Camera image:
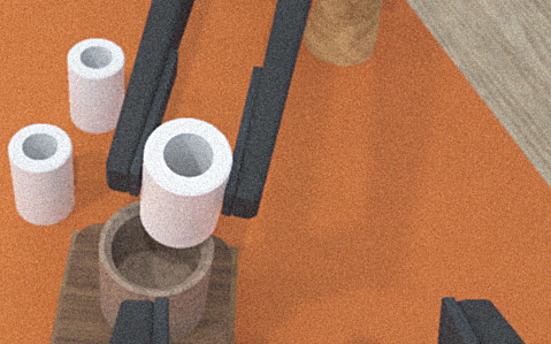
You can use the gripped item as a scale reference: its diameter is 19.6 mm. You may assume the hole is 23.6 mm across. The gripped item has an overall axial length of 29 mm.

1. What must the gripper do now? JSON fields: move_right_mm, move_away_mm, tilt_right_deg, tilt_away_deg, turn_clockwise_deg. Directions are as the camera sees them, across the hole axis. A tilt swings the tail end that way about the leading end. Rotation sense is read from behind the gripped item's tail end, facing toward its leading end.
{"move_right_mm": -5.1, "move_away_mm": -1.6, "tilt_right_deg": -1, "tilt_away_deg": 10, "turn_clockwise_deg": 0}
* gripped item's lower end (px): (179, 211)
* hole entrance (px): (156, 245)
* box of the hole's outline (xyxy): [111, 208, 201, 285]
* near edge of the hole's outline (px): (152, 285)
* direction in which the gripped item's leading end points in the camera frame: [-0.07, 0.53, 0.84]
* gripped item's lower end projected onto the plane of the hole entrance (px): (176, 241)
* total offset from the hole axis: 5.3 mm
